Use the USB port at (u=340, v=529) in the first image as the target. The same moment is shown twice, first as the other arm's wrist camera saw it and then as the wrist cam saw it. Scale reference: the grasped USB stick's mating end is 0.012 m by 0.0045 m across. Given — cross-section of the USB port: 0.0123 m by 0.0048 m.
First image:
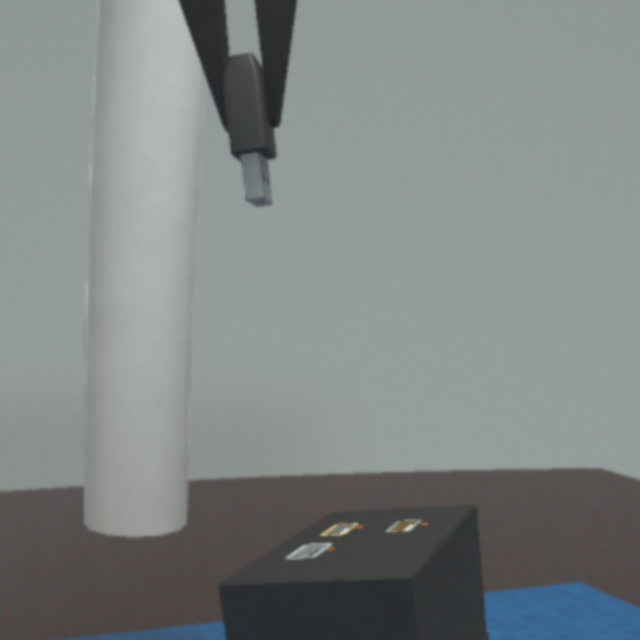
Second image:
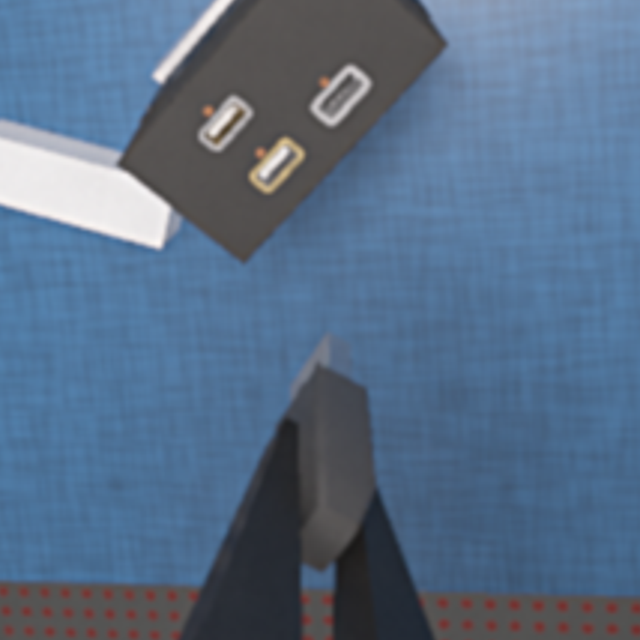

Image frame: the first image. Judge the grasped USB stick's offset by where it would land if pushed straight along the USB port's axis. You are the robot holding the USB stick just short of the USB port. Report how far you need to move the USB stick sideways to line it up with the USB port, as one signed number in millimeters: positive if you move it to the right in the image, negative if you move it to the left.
+10.5 mm
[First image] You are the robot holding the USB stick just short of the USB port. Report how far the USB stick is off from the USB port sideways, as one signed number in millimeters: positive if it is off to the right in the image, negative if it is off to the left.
-10.5 mm
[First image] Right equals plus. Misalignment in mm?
-10.5 mm
